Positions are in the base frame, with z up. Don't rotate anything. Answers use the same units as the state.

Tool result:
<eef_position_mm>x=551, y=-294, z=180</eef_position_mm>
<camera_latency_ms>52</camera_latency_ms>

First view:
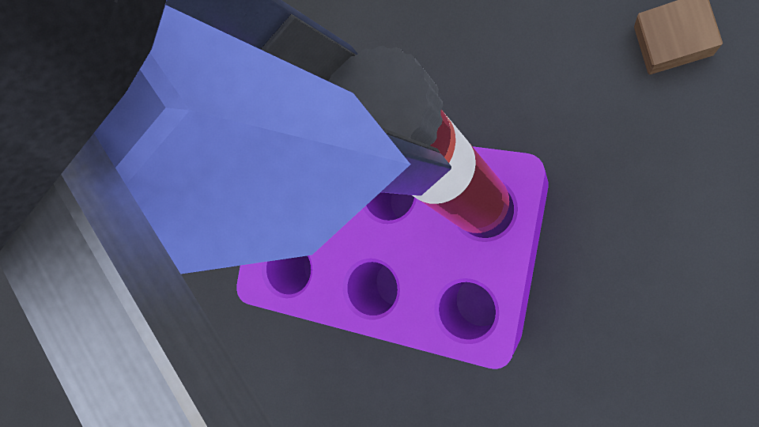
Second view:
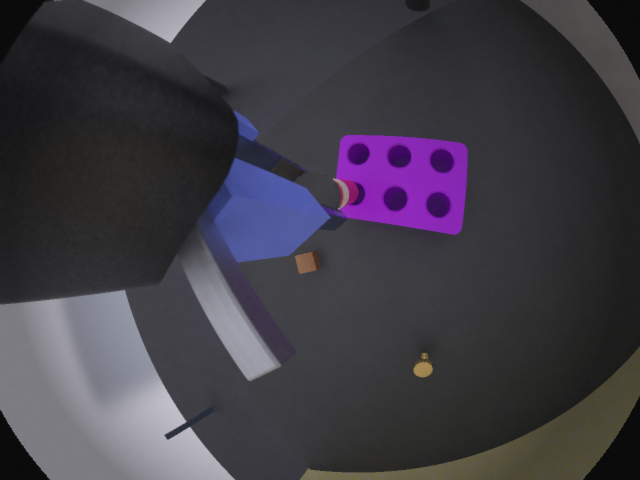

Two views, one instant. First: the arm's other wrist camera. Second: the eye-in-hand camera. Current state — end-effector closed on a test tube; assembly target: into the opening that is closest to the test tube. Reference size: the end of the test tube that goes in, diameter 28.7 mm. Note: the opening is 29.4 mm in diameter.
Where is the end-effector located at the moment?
x=551, y=-294, z=180
